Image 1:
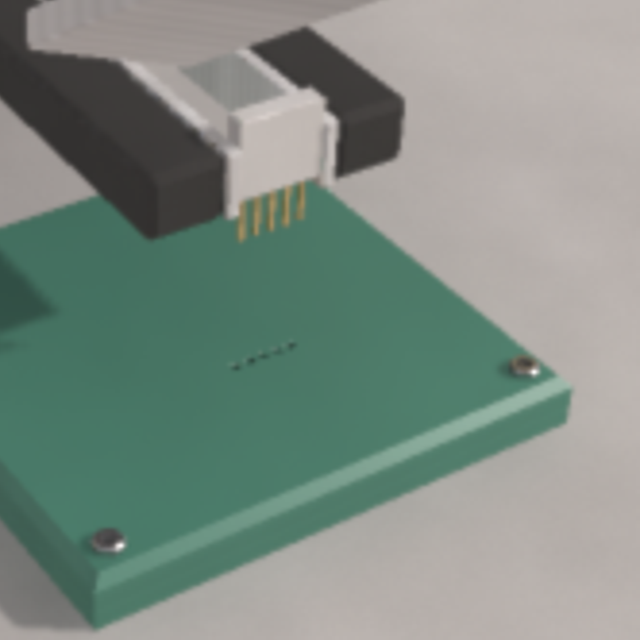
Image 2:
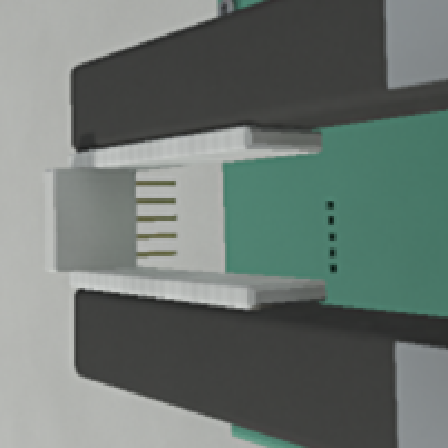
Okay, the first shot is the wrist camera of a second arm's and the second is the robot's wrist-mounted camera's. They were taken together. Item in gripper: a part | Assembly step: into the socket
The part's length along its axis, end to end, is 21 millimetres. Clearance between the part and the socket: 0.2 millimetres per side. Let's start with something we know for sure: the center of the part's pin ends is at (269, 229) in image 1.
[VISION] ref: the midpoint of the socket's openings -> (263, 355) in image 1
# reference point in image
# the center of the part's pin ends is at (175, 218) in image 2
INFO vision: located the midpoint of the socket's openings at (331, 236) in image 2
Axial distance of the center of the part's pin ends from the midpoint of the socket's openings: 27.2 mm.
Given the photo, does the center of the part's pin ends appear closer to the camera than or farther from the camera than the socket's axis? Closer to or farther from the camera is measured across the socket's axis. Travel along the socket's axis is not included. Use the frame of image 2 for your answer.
Farther
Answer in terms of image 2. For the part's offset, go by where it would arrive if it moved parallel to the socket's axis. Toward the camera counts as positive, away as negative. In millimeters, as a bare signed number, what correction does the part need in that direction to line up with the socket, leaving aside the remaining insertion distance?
4.5
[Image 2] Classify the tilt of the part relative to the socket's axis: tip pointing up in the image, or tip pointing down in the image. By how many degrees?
0°
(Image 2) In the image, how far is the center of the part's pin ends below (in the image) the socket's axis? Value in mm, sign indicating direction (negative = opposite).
-3.4
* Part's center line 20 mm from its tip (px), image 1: (276, 107)
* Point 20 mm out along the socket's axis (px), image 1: (269, 248)
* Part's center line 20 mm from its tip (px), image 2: (52, 220)
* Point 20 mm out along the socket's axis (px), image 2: (233, 239)
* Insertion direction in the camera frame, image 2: [0.84, 0.01, 0.54]
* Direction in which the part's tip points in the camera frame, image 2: [0.84, 0.01, 0.54]
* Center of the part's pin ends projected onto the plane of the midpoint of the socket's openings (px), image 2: (311, 215)
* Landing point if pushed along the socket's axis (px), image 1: (261, 378)
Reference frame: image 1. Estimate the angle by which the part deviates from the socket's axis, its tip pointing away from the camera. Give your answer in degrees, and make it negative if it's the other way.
0
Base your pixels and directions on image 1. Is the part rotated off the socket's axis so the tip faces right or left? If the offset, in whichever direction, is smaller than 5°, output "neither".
neither
